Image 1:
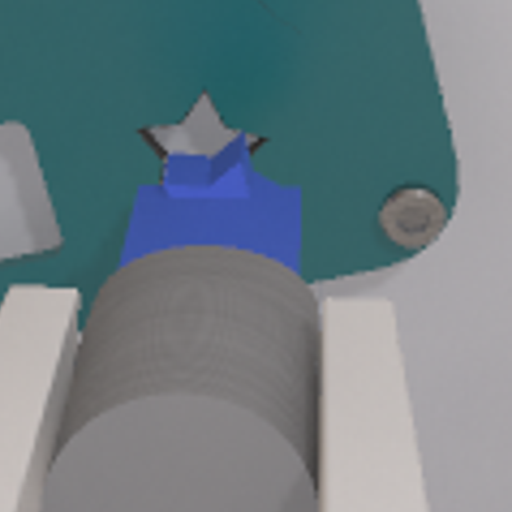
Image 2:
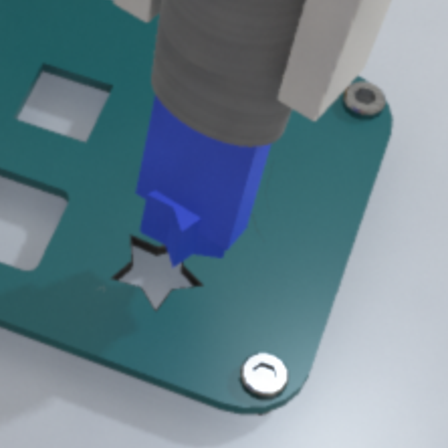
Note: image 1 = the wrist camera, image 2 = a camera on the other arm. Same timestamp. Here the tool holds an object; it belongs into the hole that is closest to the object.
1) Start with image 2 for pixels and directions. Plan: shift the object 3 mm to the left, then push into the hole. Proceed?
Not yet. Swing the object's rear end 3.0° to the left and 4.2° nearer to the camera, pivoting on its leading end. Twist it 14.7° anticlockwise, as seen from its rear end. Then make that move, and push it straight in.
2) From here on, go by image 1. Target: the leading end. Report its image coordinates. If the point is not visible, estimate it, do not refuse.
(223, 188)
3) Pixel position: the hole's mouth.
(200, 154)
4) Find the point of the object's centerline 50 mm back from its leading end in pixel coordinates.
(189, 447)
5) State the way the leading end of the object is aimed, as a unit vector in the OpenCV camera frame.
[-0.01, -0.20, 0.98]
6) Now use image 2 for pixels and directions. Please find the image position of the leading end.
(184, 235)
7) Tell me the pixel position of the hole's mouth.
(157, 269)
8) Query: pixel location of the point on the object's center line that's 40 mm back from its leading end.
(233, 34)
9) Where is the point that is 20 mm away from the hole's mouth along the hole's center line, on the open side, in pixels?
(168, 189)
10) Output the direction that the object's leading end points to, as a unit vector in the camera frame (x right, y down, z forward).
[-0.04, 0.67, 0.75]
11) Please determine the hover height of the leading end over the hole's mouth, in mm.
10 mm
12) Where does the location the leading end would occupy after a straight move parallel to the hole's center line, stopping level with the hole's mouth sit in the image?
(178, 273)
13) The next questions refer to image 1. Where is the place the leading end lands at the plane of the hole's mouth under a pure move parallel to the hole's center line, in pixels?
(229, 143)
